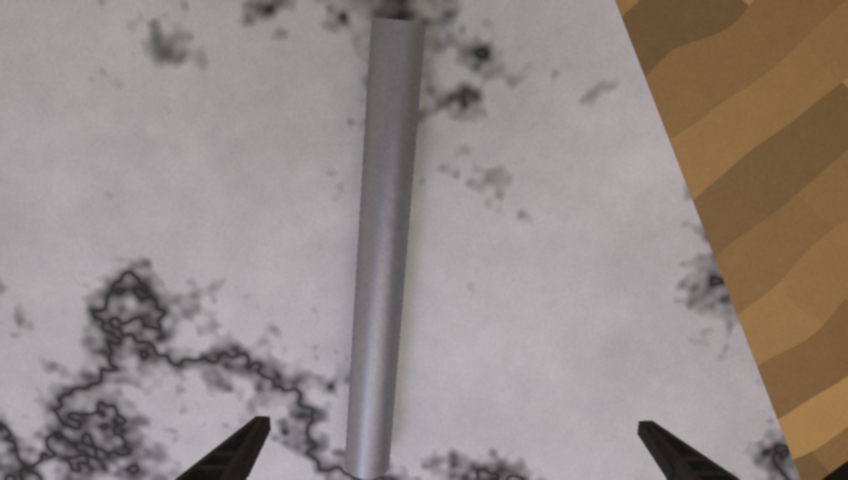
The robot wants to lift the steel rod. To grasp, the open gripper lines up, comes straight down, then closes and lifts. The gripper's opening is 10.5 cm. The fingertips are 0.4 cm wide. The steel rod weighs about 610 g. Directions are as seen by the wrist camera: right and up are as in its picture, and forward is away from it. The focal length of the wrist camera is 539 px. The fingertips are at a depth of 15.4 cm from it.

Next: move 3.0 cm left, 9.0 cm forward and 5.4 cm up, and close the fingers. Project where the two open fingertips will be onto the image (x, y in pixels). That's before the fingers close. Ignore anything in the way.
(262, 236) and (493, 239)

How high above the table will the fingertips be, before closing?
0.7 cm

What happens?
It's held firmly, and lifts cleanly.

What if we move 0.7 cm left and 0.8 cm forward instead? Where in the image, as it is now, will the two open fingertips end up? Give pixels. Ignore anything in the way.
(253, 414) and (602, 418)

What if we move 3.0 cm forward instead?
(296, 392) and (602, 396)

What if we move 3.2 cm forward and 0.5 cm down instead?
(296, 405) and (601, 408)

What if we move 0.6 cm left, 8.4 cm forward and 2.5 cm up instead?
(310, 301) and (547, 303)

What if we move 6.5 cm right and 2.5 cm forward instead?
(487, 397) and (802, 401)

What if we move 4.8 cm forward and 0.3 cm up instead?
(307, 371) and (586, 374)

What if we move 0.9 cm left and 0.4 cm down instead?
(239, 438) and (605, 442)
